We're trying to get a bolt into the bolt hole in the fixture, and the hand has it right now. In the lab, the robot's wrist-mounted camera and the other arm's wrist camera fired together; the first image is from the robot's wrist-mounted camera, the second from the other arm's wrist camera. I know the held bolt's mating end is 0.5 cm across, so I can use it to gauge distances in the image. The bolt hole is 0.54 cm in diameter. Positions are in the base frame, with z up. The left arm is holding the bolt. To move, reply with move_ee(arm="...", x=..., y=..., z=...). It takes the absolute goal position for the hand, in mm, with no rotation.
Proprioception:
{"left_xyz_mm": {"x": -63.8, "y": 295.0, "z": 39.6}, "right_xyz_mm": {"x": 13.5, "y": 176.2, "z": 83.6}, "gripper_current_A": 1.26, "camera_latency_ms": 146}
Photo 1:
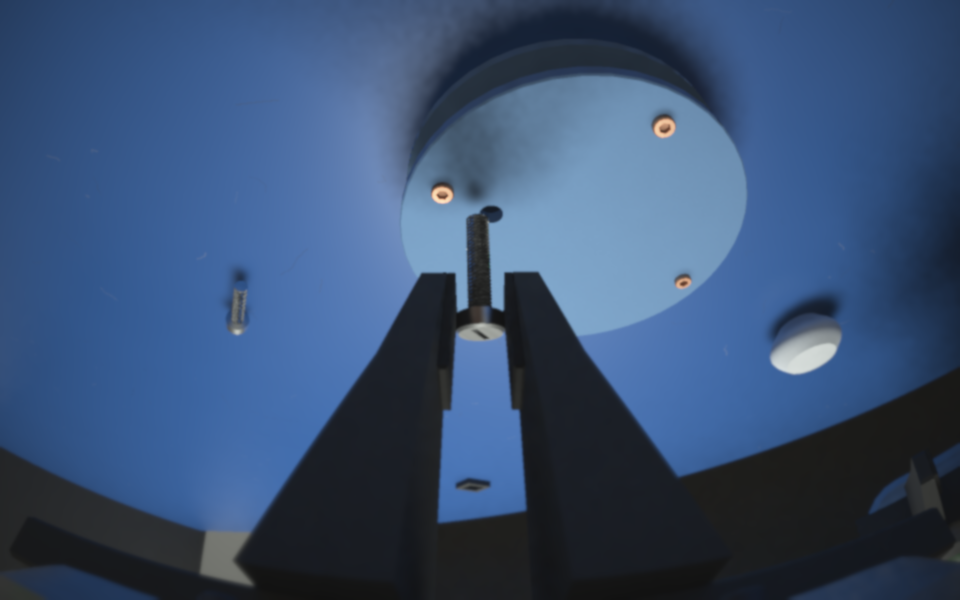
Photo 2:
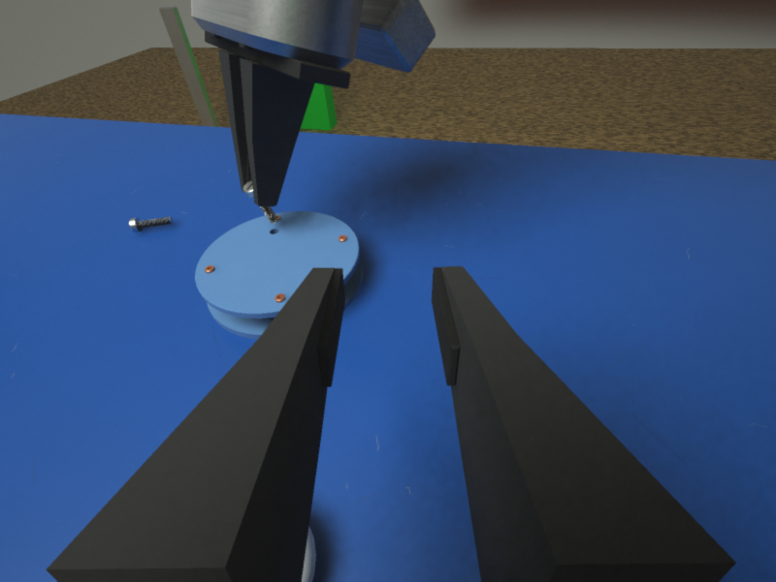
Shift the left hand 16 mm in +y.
move_ee(arm="left", x=-63.8, y=311.0, z=39.6)
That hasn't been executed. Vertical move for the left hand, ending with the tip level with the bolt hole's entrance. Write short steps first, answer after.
Now at {"x": -63.8, "y": 295.0, "z": 39.6}
Move by {"x": 0.0, "y": 0.0, "z": -4.7}
x: -63.8 + 0.0 = -63.8
y: 295.0 + 0.0 = 295.0
z: 39.6 - 4.7 = 34.9
Answer: move_ee(arm="left", x=-63.8, y=295.0, z=34.9)
